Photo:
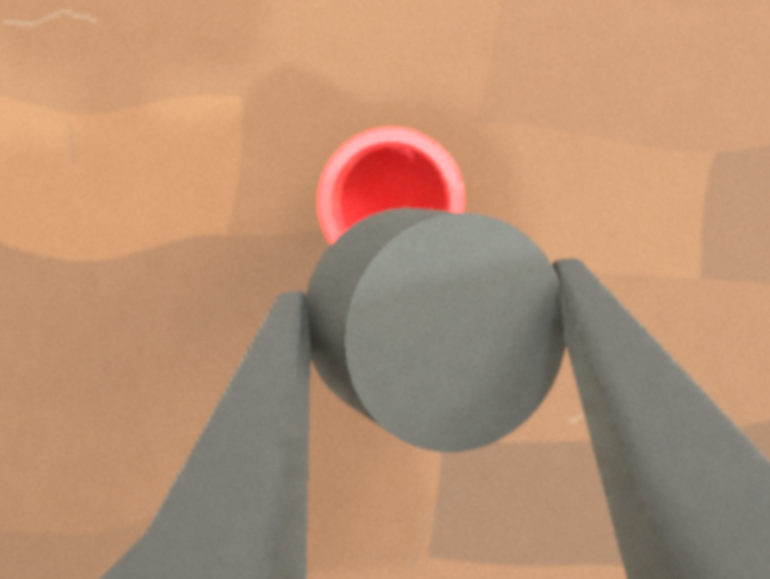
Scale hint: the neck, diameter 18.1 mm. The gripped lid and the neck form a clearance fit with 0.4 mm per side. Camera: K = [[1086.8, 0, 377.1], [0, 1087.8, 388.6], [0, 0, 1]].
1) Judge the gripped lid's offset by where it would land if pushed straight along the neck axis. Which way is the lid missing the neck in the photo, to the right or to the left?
It's missing it to the right.
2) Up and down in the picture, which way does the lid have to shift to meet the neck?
Up
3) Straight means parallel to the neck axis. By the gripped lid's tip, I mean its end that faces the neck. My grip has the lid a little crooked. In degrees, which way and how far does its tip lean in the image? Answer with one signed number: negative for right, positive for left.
20.9°
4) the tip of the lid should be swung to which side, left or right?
right
